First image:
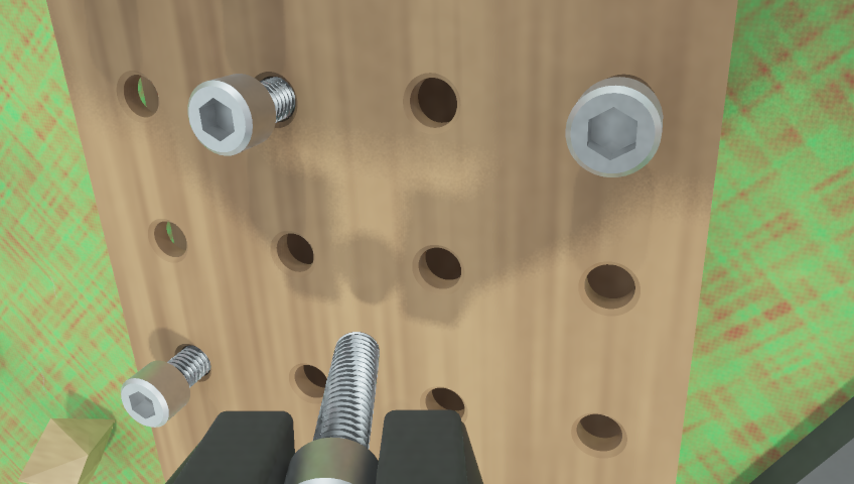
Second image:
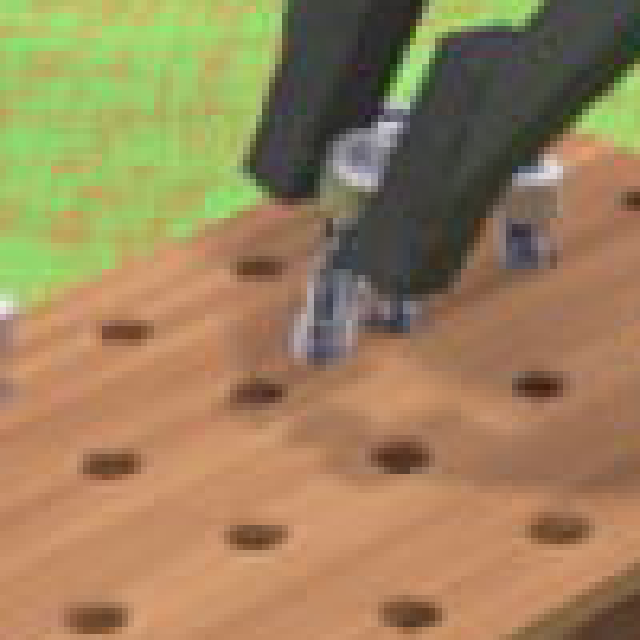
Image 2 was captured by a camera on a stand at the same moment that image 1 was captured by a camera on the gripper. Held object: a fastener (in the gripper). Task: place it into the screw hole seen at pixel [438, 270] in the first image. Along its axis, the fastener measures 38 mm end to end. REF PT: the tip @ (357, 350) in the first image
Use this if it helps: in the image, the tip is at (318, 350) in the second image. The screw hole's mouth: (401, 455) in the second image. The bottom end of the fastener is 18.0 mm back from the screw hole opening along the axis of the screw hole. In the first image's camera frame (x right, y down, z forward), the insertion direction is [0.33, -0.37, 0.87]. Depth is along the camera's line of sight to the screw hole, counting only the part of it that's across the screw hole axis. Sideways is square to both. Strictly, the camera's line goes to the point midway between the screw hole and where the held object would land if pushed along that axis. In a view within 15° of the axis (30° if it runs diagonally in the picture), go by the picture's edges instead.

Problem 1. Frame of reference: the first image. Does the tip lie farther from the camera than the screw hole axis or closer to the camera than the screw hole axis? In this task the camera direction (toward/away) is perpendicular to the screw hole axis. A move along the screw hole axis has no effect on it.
farther
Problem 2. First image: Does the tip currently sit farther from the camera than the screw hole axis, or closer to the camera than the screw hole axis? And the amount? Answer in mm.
farther, 12 mm
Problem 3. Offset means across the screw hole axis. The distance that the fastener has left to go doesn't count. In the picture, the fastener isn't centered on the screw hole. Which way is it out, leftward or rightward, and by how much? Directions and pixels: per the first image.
Leftward, 2 mm
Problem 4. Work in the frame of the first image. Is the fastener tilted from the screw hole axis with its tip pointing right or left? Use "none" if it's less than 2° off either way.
left
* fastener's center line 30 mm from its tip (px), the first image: (335, 475)
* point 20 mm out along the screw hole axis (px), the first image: (398, 321)
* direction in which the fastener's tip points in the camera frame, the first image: [0.00, -0.40, 0.92]
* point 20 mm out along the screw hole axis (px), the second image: (399, 338)
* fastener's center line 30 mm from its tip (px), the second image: (360, 198)
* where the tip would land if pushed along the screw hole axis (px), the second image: (321, 455)
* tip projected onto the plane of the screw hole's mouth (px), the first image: (396, 302)
